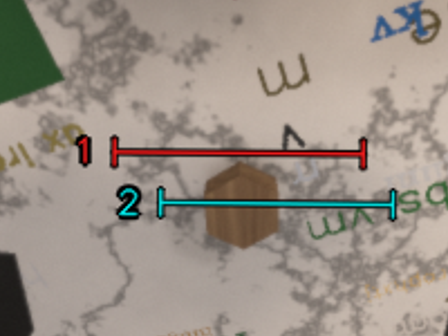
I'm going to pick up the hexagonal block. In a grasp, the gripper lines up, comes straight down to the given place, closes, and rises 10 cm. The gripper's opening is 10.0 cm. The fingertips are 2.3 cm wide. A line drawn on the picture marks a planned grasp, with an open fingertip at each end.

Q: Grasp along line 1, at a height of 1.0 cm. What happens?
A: It slips out as the fingers close.
